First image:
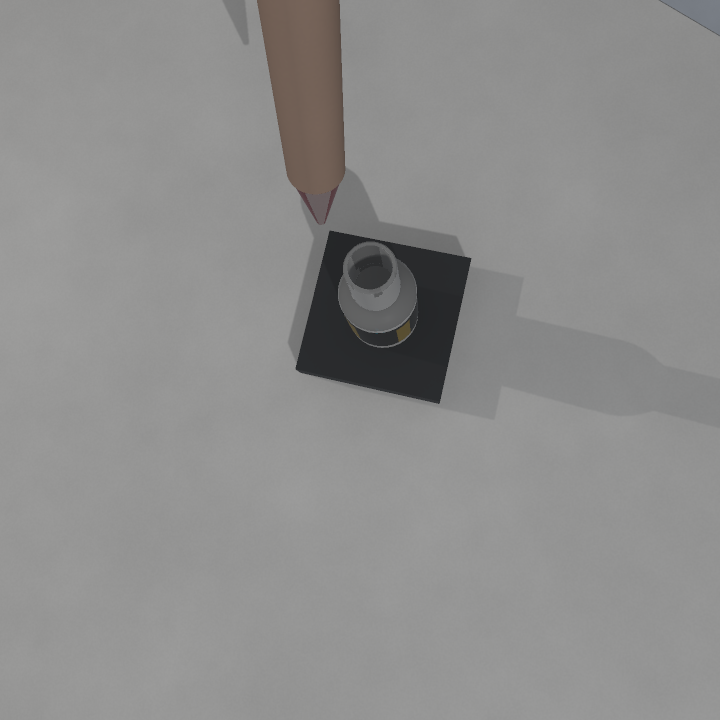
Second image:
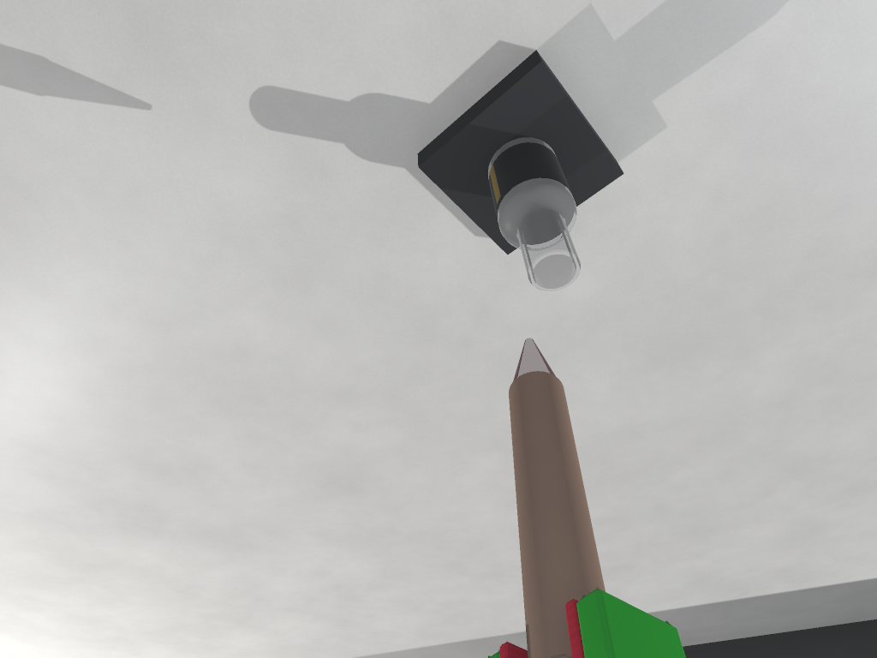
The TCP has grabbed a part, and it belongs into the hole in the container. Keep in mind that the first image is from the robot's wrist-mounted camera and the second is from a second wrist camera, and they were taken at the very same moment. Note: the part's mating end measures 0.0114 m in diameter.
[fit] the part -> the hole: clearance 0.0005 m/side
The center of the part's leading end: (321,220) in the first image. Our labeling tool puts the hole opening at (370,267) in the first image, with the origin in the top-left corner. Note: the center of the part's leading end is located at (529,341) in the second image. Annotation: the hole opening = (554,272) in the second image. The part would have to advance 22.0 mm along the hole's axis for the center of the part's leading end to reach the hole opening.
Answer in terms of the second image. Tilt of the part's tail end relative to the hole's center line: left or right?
left
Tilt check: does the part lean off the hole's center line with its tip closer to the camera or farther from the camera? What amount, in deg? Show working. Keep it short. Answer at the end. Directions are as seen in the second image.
If it were straight, the part would be seen about 47° from end-on
It's seen about 35° from end-on
Its tail end leans 47 - 35 = 12° closer to the camera, so its tip points farther from the camera
Answer: farther, 12 degrees
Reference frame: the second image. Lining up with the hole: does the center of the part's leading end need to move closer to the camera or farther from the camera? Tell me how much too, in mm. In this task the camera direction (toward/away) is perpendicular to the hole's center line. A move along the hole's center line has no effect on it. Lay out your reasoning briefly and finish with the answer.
The second image: tip at (529,341), hole at (554,272)
The first image: tip at (321,220), hole at (370,267)
Let g be the gap along the axis, d the offset away from the second image's camera, and s the offset to the right in the second image
s ≈ -11.3 mm
In the second image it looks 15.1 mm out along the axis: 0.65 g + 0.76 d + 0.04 s = 15.1
In the first image it looks 14.0 mm out along the axis: 0.29 g - 0.59 d - 0.75 s = 14.0
Solving: g = 22.1 mm, d = 1.5 mm
Answer: closer, 1.5 mm
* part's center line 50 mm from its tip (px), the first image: (305,65)
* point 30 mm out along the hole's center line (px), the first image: (359,229)
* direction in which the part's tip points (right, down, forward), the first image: [0.00, 0.34, 0.94]
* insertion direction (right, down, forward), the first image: [0.10, 0.15, 0.98]
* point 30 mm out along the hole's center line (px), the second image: (578,348)
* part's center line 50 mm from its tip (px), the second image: (550,495)
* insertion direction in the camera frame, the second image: [-0.05, -0.69, 0.72]
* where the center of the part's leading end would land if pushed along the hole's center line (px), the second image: (516,287)
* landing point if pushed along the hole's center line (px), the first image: (333,249)
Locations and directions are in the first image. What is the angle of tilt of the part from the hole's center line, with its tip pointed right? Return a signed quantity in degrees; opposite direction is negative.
-9
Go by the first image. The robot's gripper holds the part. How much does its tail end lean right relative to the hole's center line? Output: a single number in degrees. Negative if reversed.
9
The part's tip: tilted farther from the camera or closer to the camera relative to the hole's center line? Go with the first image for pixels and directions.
closer
